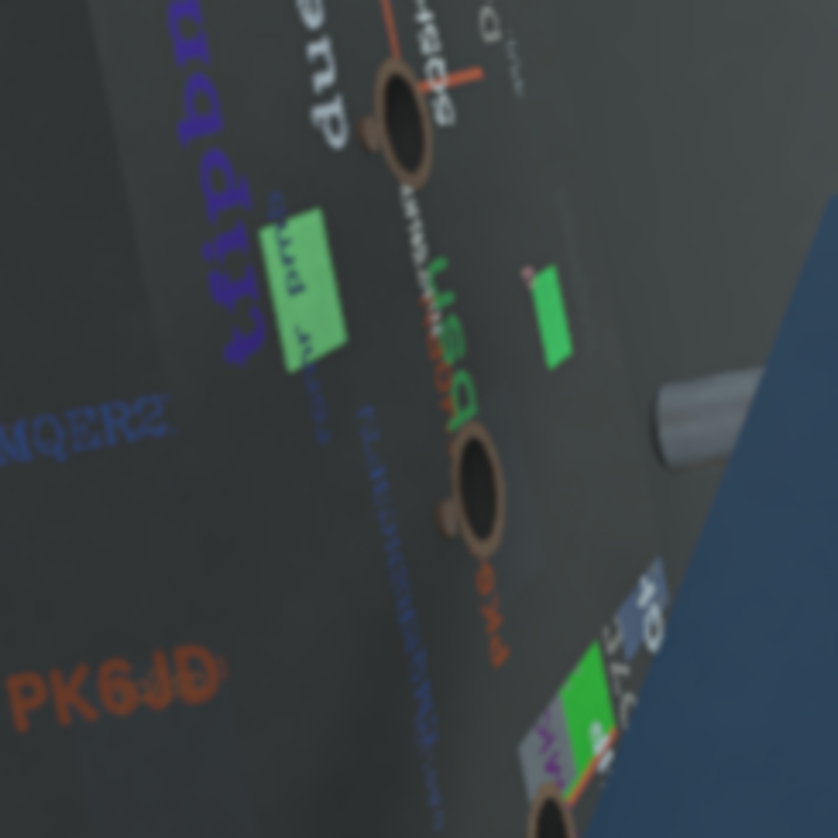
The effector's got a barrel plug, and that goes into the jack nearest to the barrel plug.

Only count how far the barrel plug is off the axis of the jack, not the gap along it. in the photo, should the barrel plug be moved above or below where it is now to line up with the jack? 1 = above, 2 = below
2
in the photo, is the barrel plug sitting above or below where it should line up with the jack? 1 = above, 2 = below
1
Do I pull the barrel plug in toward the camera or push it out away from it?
Pull it in toward the camera, 2 mm.
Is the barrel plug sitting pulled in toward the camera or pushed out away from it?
Pushed out away from the camera, 2 mm.
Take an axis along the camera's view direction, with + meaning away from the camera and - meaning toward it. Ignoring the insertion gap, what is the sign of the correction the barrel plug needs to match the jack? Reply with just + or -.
-
